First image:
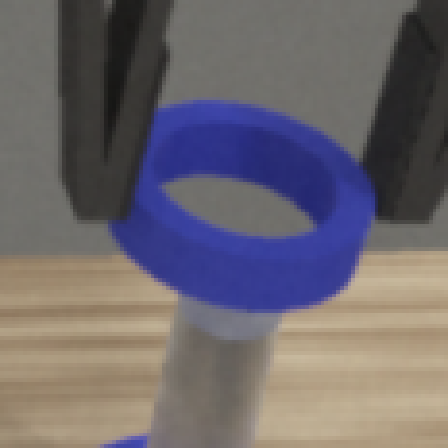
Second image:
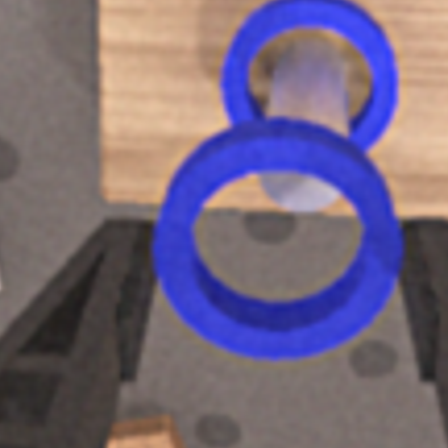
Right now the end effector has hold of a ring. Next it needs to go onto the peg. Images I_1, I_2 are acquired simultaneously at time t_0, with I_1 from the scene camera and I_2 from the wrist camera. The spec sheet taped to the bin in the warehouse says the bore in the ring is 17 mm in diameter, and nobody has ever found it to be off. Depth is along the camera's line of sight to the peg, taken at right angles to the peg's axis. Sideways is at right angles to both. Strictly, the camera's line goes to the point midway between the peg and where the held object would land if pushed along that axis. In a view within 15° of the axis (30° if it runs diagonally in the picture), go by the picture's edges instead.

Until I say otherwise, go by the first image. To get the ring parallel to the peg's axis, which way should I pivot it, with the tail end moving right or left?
Left
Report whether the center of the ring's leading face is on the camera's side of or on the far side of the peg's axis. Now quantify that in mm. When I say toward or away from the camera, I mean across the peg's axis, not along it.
Camera's side, 2 mm
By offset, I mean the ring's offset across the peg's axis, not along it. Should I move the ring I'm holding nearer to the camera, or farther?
I should move it farther.
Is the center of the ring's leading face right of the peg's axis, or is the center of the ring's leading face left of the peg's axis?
Left
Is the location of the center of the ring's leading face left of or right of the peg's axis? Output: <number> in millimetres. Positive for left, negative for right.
1
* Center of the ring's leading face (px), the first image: (231, 232)
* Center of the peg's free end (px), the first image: (230, 305)
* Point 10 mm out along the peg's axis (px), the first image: (247, 226)
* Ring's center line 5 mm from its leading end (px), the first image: (242, 191)
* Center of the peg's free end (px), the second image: (302, 170)
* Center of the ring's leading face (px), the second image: (277, 226)
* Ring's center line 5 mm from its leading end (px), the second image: (277, 247)
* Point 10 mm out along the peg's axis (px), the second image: (299, 208)
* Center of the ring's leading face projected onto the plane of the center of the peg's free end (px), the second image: (283, 184)
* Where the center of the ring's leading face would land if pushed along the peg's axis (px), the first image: (212, 318)
